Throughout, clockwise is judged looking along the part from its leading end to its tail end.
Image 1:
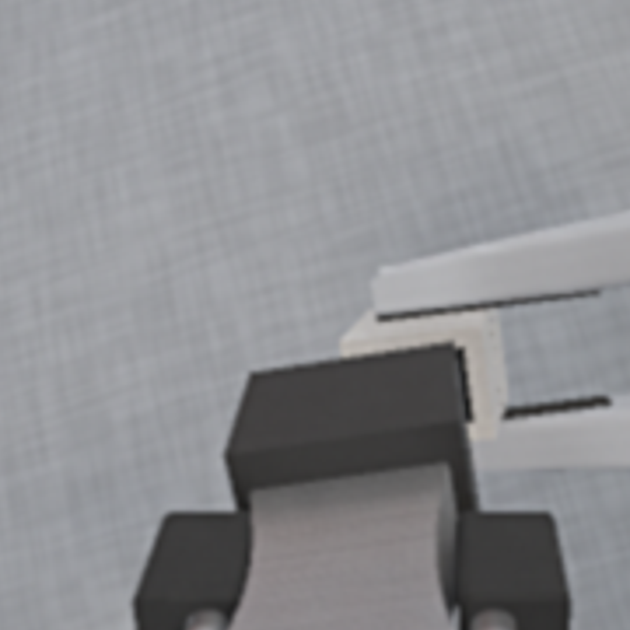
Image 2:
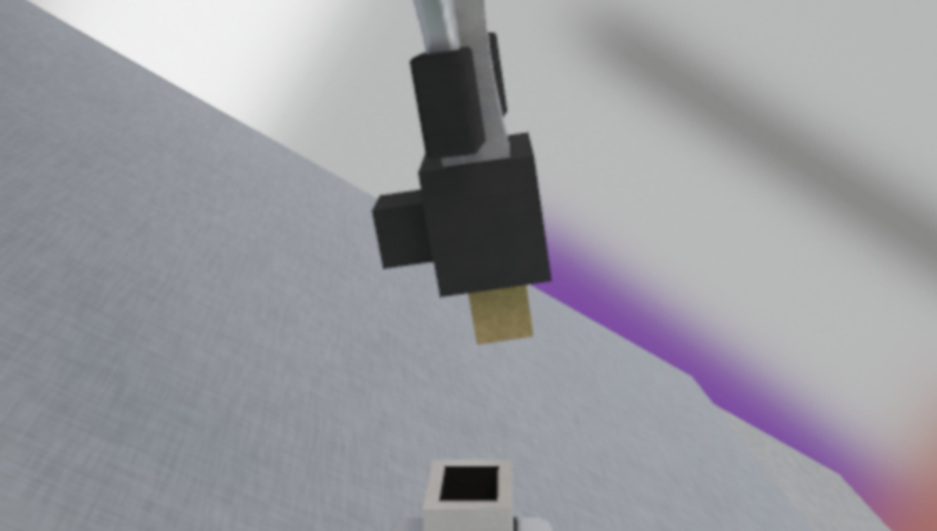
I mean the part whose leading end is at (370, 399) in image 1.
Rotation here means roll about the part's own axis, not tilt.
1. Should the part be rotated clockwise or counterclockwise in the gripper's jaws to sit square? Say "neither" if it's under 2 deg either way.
counterclockwise
